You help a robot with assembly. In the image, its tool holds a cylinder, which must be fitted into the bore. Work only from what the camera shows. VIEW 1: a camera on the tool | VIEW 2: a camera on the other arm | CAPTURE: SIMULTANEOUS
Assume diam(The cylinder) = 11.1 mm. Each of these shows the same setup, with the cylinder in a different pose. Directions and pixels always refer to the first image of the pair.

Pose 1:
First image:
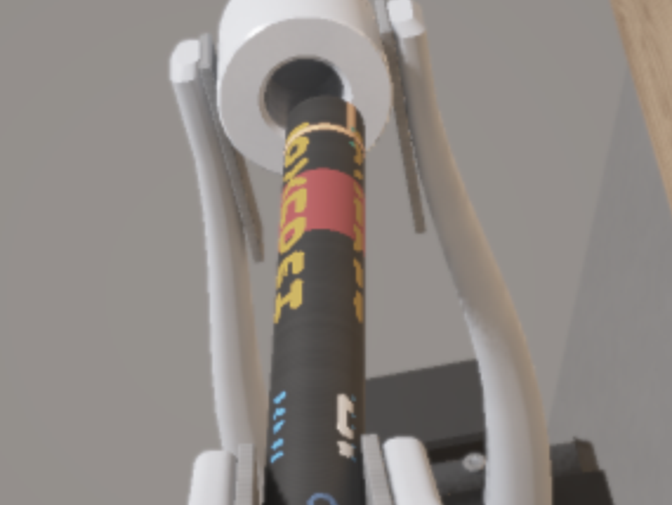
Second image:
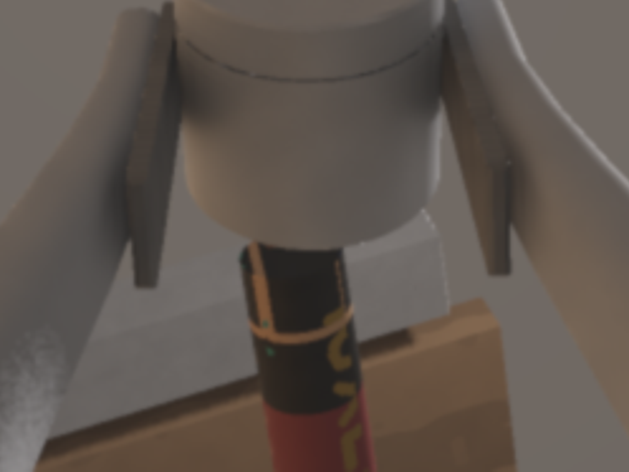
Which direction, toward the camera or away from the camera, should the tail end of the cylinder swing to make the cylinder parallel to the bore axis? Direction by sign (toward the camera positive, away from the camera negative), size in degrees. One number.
+14.1
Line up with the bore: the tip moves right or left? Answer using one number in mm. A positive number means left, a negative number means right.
+2
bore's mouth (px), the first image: (305, 99)

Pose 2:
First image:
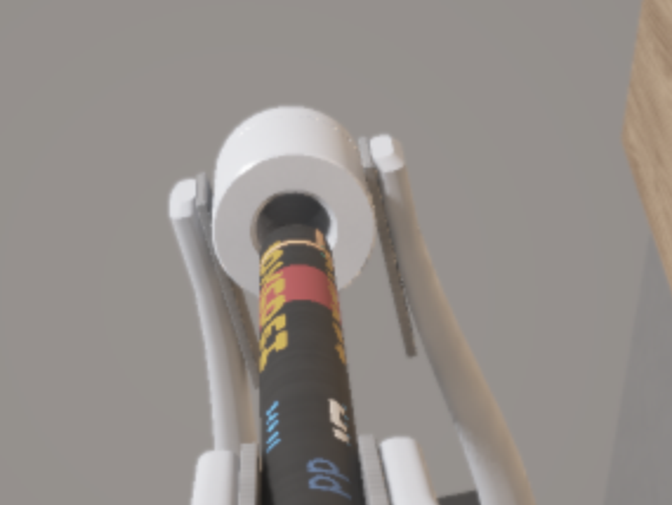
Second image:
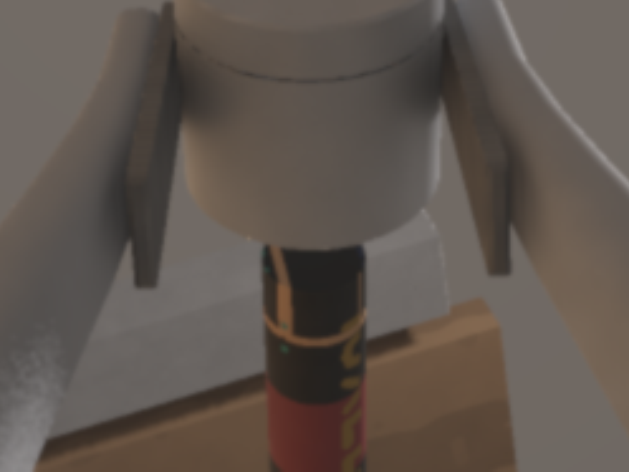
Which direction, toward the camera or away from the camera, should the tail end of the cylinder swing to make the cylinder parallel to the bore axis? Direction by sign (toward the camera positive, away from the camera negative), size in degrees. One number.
0.0
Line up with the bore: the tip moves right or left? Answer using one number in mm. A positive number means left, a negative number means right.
0
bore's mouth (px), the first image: (293, 230)

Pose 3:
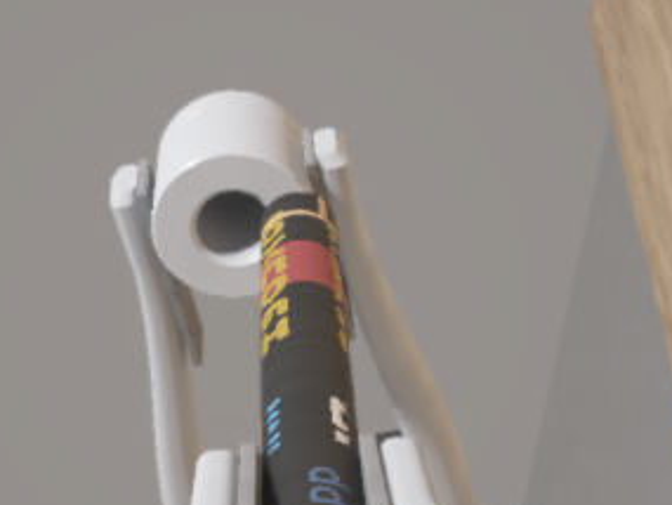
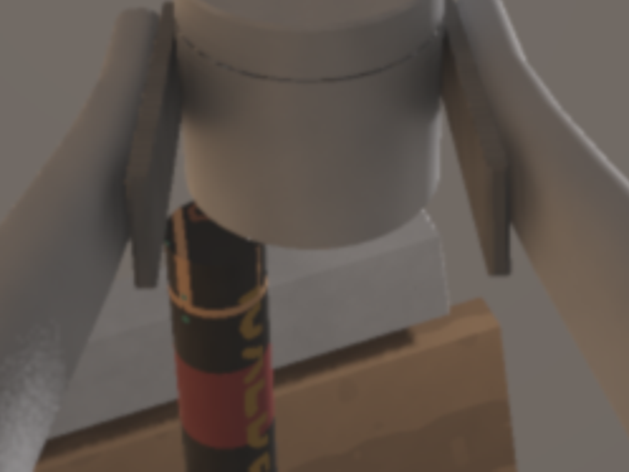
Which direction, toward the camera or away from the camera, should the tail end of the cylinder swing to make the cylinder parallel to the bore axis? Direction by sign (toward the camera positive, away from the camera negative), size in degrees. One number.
-1.3
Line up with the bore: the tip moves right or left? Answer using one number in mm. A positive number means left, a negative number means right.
+10
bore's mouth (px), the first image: (233, 228)

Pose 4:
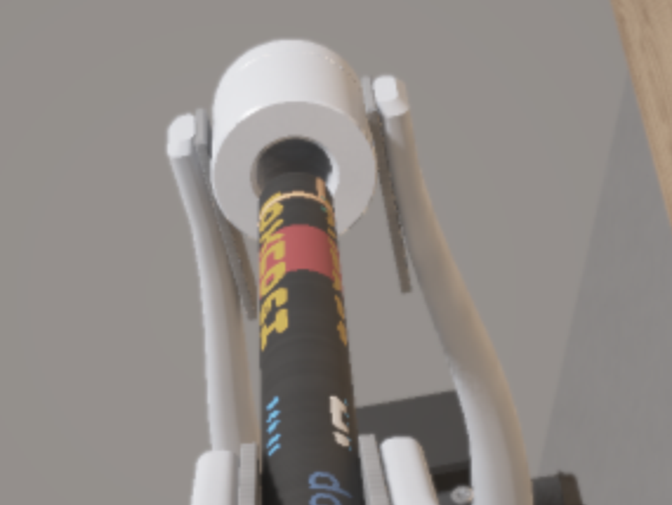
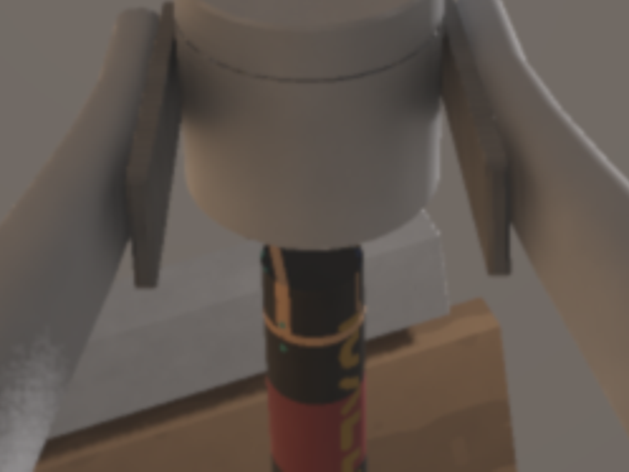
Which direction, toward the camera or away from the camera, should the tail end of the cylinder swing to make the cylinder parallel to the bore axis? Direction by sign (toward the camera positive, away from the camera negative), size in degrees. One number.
+1.1
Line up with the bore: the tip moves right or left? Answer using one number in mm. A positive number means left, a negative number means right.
0
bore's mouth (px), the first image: (294, 176)

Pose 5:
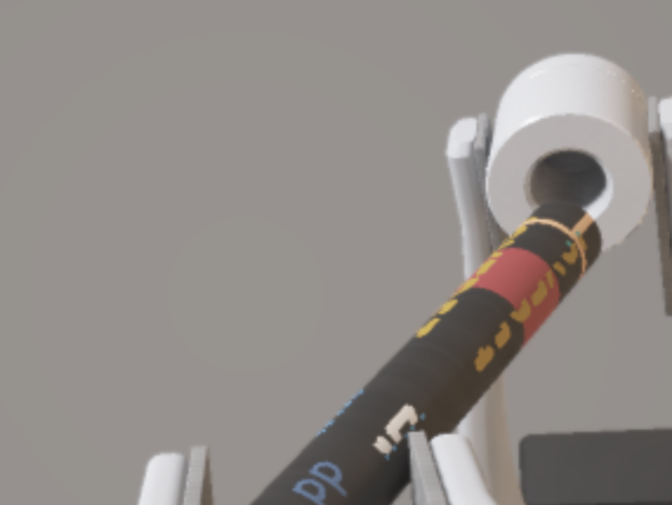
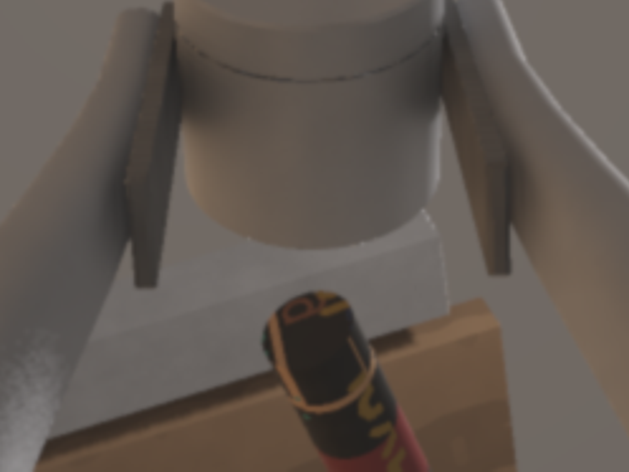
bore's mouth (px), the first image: (568, 187)
